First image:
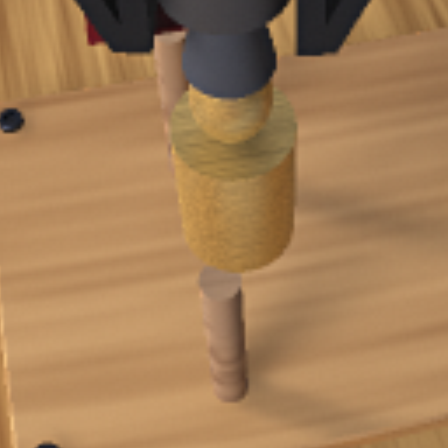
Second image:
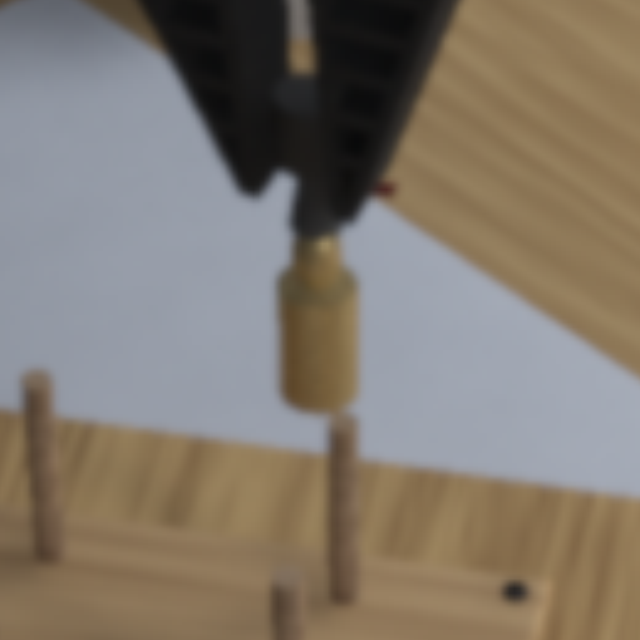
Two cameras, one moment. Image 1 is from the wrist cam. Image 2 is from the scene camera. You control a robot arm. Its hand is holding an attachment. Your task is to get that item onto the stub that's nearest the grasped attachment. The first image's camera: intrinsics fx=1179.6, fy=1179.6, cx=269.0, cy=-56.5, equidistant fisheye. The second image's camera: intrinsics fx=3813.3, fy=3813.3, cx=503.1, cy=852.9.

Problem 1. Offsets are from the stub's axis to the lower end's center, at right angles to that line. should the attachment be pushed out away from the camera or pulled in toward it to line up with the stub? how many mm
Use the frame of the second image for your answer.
pushed out away from the camera, 2.4 mm
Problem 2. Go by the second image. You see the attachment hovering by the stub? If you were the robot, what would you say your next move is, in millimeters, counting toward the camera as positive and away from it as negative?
-2.4 mm
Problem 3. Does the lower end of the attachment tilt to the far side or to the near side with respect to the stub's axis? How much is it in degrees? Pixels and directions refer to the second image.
0 degrees
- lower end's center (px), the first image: (238, 223)
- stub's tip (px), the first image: (219, 280)
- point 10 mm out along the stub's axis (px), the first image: (216, 246)
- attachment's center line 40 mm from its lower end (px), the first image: (227, 30)
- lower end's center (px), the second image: (319, 390)
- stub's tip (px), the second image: (342, 421)
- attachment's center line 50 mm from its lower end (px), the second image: (315, 148)
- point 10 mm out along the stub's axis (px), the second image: (342, 375)
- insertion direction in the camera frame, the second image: [-0.02, 0.71, 0.71]
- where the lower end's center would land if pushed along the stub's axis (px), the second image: (319, 430)
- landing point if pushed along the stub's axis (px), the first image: (240, 254)
